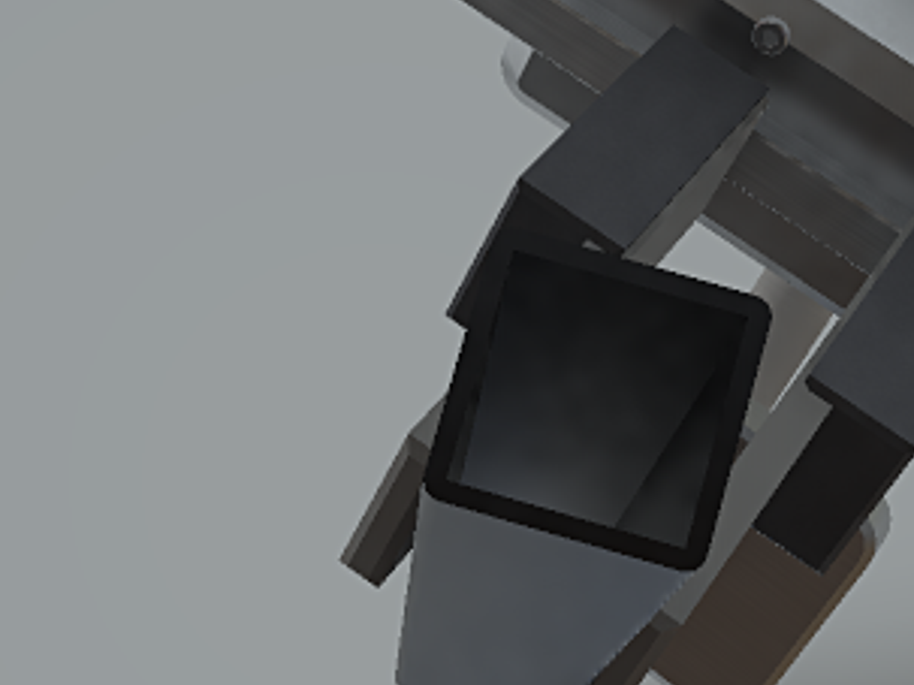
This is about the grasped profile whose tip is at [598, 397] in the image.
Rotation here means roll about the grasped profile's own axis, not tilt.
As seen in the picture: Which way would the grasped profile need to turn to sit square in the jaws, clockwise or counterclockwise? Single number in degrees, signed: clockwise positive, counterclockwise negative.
19
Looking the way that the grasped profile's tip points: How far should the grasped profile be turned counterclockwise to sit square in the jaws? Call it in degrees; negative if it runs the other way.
19
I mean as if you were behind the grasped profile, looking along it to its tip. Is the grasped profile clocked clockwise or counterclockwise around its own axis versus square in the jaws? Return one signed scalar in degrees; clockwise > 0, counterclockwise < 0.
19
